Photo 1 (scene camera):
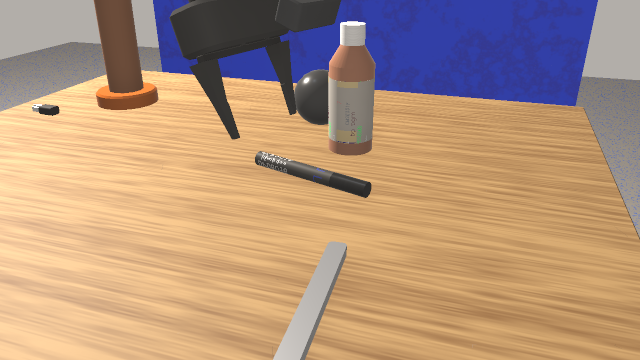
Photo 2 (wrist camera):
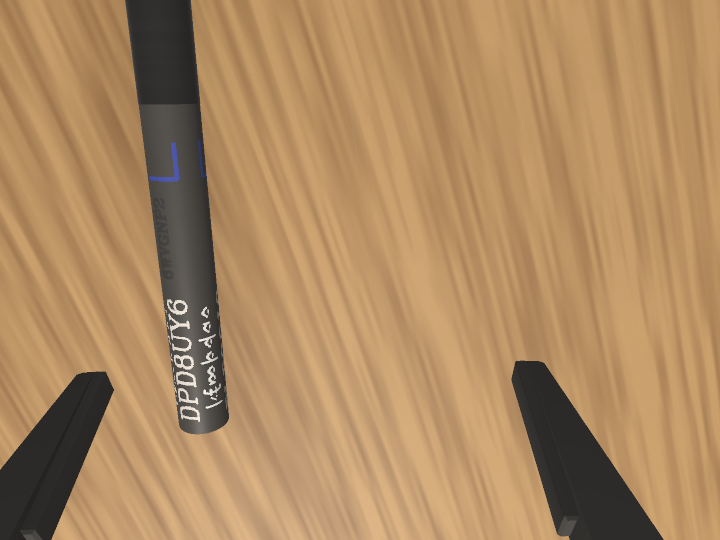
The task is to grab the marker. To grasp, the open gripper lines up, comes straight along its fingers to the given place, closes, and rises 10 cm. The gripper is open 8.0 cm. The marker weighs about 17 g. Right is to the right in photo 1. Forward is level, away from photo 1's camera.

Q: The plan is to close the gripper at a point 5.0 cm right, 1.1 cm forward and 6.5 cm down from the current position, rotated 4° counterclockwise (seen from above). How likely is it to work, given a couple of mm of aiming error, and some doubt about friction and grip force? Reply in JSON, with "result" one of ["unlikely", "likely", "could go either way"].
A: {"result": "likely"}
